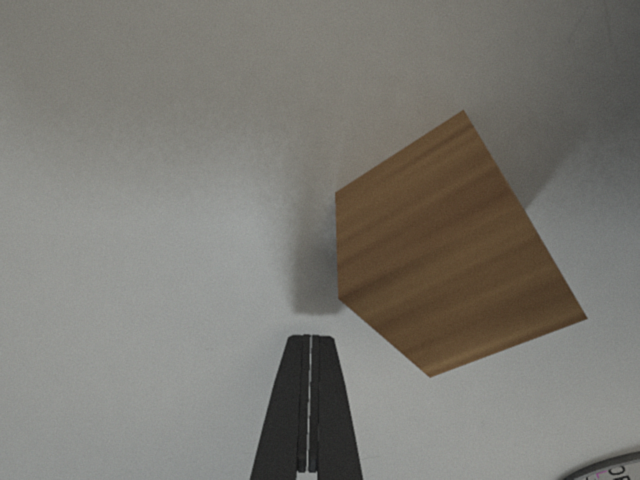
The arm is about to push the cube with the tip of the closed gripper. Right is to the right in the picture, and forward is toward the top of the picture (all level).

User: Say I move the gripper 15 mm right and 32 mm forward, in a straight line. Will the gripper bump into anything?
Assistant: Yes.
